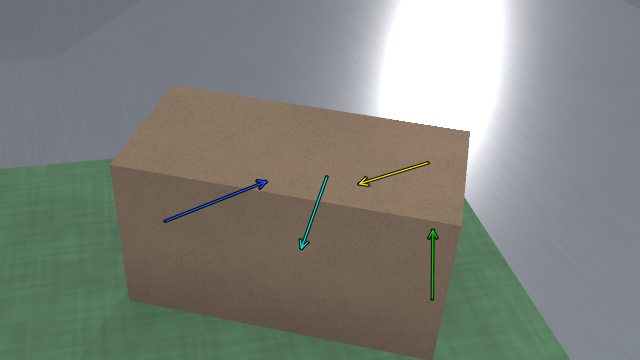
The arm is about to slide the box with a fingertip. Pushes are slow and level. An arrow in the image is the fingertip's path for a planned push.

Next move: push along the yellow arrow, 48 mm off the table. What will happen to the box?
It slides, and turns clockwise by about 10° (seen from above).
